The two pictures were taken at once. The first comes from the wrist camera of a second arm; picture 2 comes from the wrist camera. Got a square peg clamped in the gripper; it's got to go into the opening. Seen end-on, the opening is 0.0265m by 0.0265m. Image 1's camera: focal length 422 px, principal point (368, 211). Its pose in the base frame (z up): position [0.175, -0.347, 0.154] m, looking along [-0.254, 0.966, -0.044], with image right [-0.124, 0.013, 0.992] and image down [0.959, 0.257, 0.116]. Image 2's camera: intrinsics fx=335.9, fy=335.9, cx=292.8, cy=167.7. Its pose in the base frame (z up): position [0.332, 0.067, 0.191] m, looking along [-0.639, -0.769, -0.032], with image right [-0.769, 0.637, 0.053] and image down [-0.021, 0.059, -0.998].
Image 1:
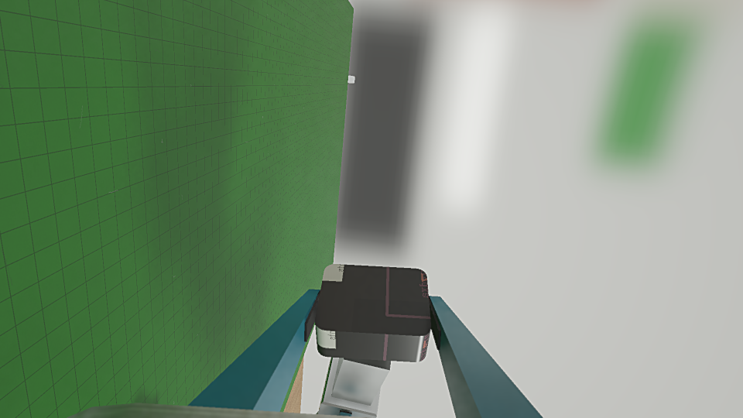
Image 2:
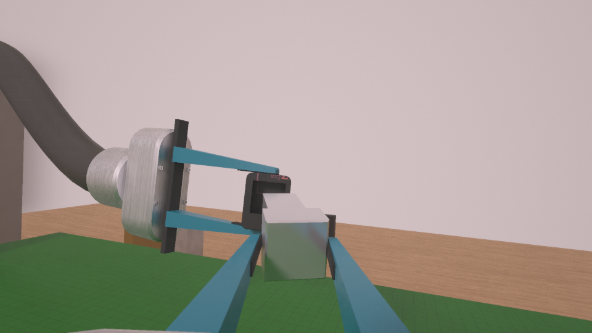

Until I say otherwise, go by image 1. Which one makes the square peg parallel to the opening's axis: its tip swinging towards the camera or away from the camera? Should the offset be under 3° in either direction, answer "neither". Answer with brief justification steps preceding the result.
Tip at (370, 342)
50 mm back along its center line: (354, 380)
If it were straight, that would be at (367, 394)
The difference has a component of 11.9 px away from the camera
At about 1.61 px/mm, that's 11.9 / 1.61 = 7.4 mm
Its tail end leans asin(7.4 / 50) = 9° that way, so its tip points towards the camera
Answer: away

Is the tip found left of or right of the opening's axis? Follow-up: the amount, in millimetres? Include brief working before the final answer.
Tip at (370, 342), opening at (380, 323)
Gap along the axis ≈ 28.3 mm
Pushed straight in, it lands at (372, 306)
Its miss has a component of 9.9 px left
Scale that way ≈ 2.2 px/mm
Offset = 9.9 / 2.2 = 4.5 mm
Answer: left, 4.5 mm

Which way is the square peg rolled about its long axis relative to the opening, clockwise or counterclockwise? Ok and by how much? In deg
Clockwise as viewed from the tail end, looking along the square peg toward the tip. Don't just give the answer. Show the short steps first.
Across its tip, its midline runs from (347, 337) to (392, 348)
Matched to the opening, that would run from (347, 339) to (392, 346)
So it's rolled about 5° counterclockwise
Answer: counterclockwise, 5°

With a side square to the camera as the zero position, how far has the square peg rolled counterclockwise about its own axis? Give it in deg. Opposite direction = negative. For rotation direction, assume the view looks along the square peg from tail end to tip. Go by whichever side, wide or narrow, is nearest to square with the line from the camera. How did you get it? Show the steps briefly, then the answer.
Across its tip, its midline runs from (347, 337) to (392, 348)
Square to the camera, that would run from (349, 333) to (391, 352)
So it's rolled about 12° clockwise
Answer: -12

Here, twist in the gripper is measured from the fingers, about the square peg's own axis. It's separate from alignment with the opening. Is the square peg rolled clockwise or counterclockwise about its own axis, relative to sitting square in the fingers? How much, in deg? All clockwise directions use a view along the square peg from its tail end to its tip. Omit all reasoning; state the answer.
0°

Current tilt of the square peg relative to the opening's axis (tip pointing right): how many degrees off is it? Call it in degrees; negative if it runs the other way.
10

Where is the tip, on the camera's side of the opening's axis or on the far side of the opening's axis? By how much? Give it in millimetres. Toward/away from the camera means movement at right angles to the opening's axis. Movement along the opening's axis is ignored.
far side, 9.2 mm

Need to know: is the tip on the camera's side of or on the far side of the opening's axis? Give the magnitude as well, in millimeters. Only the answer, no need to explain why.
far side, 9.2 mm
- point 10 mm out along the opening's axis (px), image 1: (379, 336)
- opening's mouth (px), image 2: (267, 198)
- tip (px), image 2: (278, 208)
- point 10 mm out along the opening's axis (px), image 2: (267, 199)
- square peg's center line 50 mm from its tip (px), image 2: (289, 234)
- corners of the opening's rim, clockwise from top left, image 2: (253, 180), (286, 183), (282, 216), (249, 213)
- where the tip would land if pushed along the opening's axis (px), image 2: (278, 204)
